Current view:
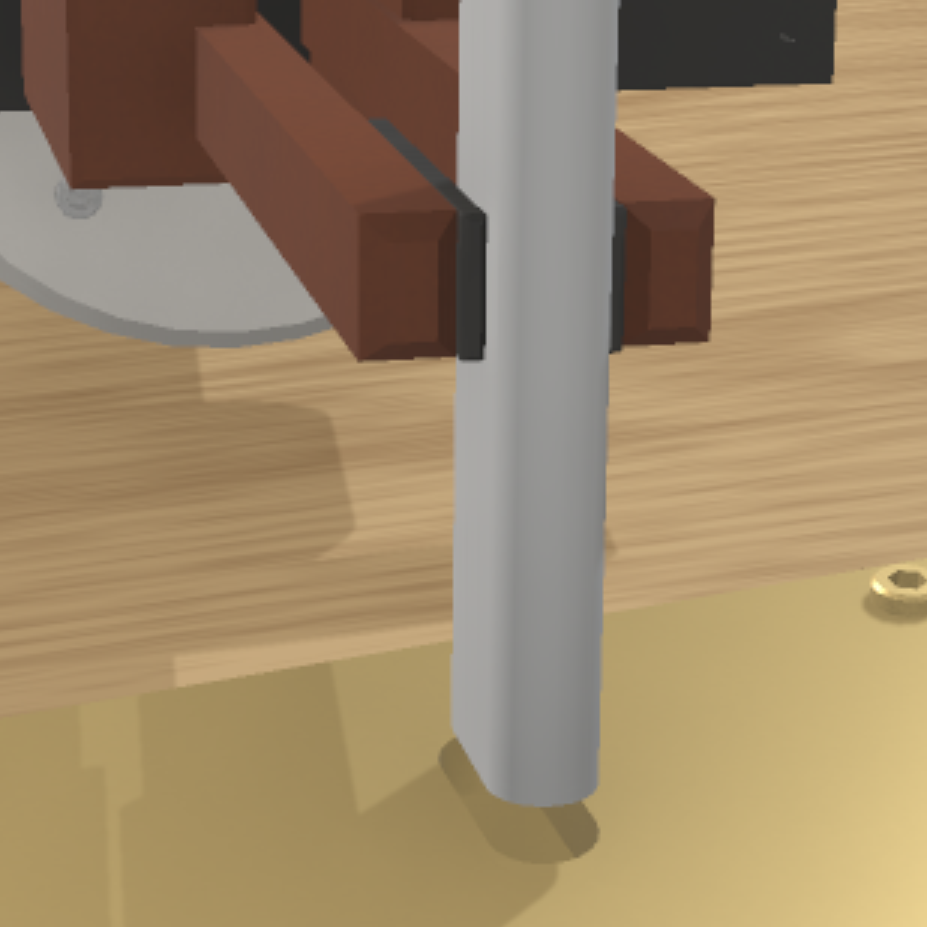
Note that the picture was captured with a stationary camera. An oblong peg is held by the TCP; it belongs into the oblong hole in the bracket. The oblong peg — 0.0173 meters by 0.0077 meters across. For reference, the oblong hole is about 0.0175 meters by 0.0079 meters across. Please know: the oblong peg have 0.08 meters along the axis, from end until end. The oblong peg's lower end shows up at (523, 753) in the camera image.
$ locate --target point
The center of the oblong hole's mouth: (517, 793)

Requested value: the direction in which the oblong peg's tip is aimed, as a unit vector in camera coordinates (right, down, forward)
[-0.02, 0.96, 0.27]

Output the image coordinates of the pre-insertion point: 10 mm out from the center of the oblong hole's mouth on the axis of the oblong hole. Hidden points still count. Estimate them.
(519, 670)

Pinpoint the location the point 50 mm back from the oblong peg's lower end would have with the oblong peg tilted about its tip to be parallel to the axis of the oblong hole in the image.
(537, 66)

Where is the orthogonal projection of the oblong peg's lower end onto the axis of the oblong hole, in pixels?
(518, 747)

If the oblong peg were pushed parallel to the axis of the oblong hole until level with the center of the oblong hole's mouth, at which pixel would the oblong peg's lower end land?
(522, 799)

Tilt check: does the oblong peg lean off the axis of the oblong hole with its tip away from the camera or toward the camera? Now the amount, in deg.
Toward, 8 degrees

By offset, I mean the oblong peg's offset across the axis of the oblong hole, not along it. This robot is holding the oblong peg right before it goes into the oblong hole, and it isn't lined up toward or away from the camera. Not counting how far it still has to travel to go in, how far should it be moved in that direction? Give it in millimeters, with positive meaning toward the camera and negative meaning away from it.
-1 mm

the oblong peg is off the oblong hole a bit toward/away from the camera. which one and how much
toward, 1 mm

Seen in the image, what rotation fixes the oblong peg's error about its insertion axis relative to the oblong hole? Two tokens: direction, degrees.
anticlockwise 6

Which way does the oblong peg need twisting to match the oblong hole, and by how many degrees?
Counterclockwise, 6°

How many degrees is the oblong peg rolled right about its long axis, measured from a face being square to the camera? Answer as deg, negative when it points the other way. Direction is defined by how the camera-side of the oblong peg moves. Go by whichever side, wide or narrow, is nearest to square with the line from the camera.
15

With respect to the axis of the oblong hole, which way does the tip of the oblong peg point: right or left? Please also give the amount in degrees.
0 degrees
